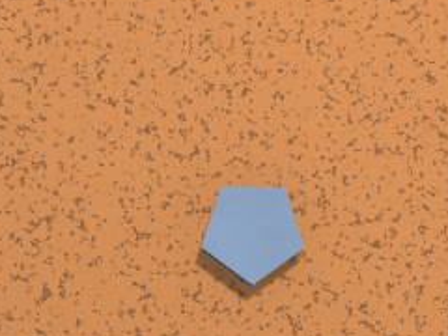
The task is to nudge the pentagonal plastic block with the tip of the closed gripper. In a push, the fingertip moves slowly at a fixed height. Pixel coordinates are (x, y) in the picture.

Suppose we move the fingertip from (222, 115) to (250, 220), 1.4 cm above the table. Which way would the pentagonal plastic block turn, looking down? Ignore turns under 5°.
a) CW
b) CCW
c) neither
c
